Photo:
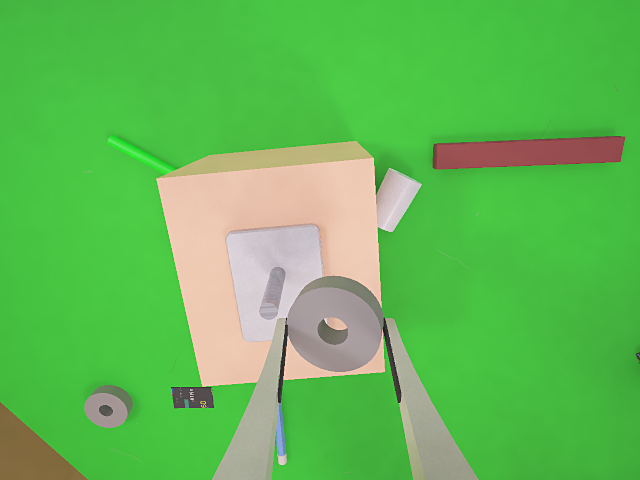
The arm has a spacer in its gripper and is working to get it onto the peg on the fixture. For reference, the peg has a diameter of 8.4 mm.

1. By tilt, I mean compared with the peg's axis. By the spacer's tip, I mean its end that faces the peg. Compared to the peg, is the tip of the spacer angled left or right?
Right.
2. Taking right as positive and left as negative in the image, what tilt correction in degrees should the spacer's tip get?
-13°
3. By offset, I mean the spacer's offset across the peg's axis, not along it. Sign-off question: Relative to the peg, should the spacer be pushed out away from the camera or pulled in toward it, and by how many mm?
Out away from the camera, 3.1 mm
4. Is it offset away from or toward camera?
Toward
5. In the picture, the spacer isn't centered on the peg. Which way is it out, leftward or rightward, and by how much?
Rightward, 30.2 mm
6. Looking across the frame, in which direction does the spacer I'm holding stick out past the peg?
To the right.
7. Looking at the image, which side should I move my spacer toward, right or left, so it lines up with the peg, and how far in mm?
Left, 30.2 mm
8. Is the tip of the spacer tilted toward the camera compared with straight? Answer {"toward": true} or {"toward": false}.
{"toward": true}
